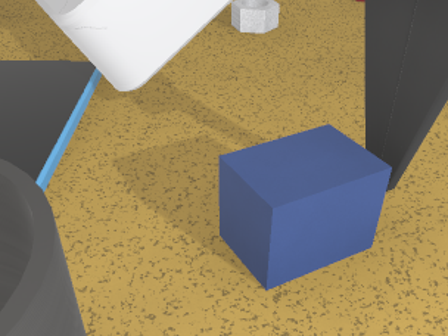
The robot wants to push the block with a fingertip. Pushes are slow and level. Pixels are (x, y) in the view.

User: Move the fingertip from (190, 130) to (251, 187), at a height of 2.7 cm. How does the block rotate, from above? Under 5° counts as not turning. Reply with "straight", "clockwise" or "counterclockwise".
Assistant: counterclockwise
